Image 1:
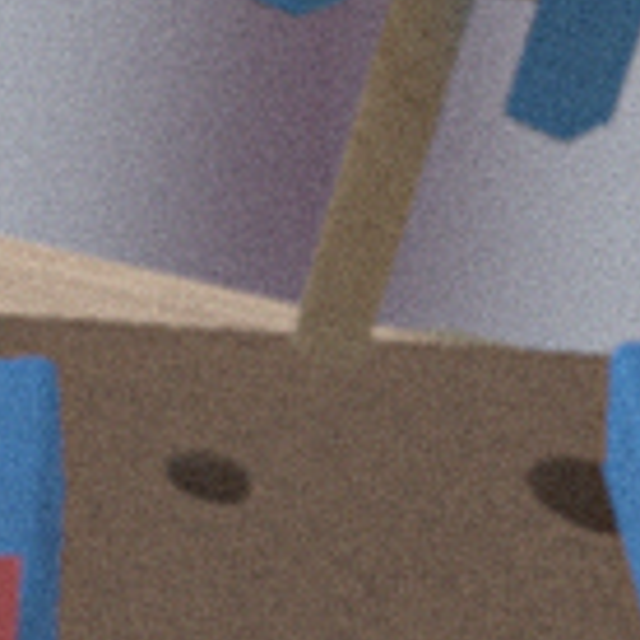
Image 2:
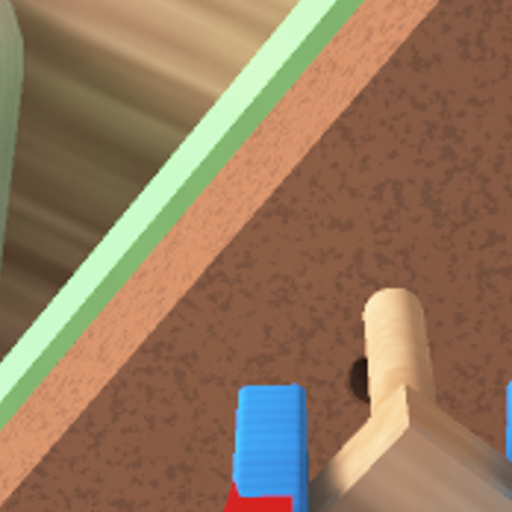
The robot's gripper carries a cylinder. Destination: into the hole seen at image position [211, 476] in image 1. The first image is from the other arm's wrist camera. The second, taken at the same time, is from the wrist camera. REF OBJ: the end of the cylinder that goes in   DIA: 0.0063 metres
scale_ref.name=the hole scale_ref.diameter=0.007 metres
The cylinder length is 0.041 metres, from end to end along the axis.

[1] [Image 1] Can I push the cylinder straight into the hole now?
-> Not yet. Swing the cylinder's tail end 2.6 degrees closer to the camera, pivoting on its leading end. Shift the cylinder 6.3 mm left and 11.1 mm closer to the camera. Then slide it straight in.
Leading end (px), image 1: (328, 347)
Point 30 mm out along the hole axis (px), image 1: (301, 141)
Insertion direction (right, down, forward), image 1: [-0.23, 0.84, 0.50]
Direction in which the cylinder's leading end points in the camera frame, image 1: [-0.25, 0.86, 0.46]
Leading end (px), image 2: (393, 314)
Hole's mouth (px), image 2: (380, 381)
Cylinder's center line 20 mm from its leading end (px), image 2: (403, 403)
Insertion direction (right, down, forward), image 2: [-0.02, -0.52, 0.85]
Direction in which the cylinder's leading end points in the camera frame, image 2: [-0.02, -0.48, 0.88]
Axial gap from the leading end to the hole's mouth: 8.2 mm
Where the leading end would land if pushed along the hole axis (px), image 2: (389, 280)
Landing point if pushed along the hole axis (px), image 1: (303, 431)
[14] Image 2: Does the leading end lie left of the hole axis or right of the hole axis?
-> Right
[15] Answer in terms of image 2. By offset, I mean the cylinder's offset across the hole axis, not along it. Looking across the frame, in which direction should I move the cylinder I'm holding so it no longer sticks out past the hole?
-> To the left.
